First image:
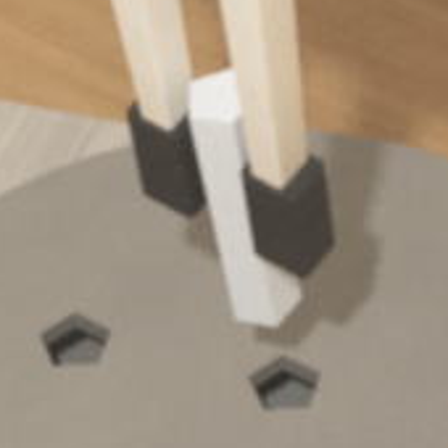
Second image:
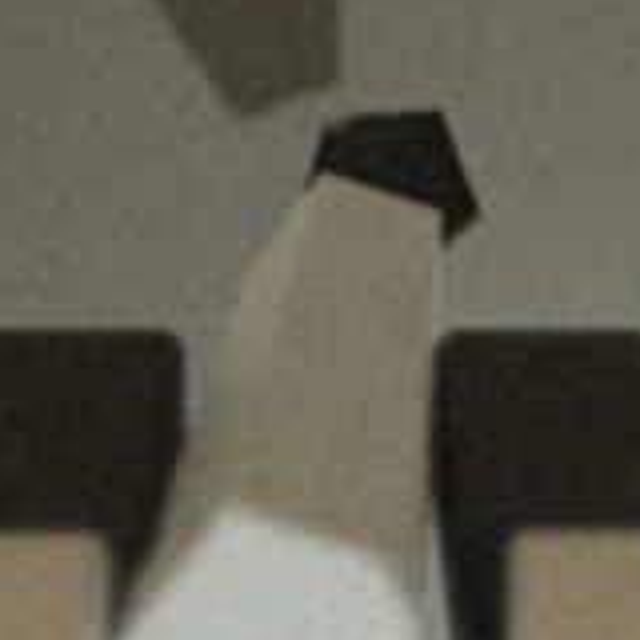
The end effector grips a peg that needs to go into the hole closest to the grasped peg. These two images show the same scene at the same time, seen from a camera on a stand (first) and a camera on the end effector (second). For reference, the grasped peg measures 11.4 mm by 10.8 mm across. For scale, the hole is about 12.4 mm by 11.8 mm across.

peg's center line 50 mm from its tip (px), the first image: (220, 95)
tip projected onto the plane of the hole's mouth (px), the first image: (266, 381)
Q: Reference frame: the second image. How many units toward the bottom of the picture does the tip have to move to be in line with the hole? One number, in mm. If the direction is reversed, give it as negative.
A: -1.4
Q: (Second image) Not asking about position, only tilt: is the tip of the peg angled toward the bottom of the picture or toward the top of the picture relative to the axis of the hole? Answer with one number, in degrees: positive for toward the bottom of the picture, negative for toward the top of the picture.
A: -5.5
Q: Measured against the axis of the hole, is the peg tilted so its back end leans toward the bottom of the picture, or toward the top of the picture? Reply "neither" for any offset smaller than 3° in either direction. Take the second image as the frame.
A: down
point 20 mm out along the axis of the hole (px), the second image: (403, 243)
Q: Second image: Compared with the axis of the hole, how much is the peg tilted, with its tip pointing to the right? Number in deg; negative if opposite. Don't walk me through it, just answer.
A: +4.9
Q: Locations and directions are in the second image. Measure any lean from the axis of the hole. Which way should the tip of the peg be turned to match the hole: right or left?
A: Left
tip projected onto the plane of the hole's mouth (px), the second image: (345, 213)
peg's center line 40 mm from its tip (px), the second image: (300, 550)
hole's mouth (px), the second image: (387, 192)
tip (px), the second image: (354, 270)
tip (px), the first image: (265, 301)
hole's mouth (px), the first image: (285, 384)
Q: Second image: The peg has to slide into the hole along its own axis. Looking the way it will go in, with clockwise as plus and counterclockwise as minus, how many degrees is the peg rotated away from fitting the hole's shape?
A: +21.4°
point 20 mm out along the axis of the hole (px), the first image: (284, 306)
